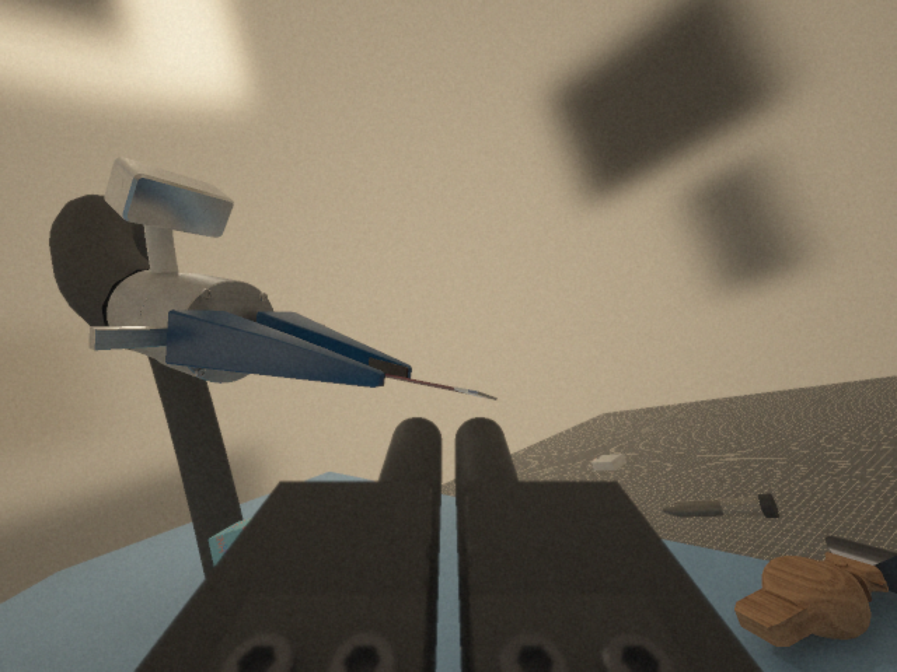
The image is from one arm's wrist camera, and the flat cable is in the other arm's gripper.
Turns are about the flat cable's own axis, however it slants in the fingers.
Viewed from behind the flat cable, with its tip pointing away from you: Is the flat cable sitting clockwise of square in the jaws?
No
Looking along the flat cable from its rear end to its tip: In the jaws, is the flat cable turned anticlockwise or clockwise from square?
Anticlockwise
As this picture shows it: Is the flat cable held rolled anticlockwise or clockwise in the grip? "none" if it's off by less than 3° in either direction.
Clockwise
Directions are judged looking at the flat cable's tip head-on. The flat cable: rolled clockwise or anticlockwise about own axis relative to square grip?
Clockwise
